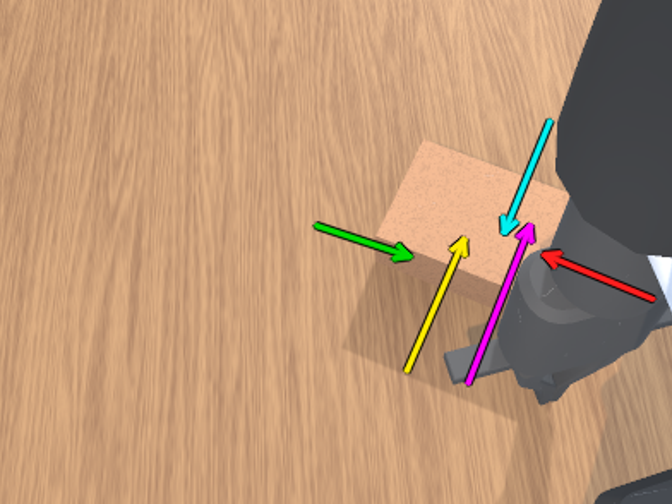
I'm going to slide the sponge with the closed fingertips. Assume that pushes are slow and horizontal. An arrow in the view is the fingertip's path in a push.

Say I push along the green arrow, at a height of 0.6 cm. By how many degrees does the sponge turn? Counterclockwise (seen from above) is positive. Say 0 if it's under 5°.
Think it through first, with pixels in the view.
The push goes from (316, 225) to (409, 256).
In the view, it goes mostly right.
The center of mass is at (486, 233). Projected to the push's height, it's at (484, 240).
The push's line passes below the center of mass.
Pushing right, below the center of mass, turns it counterclockwise.
Answer: 12
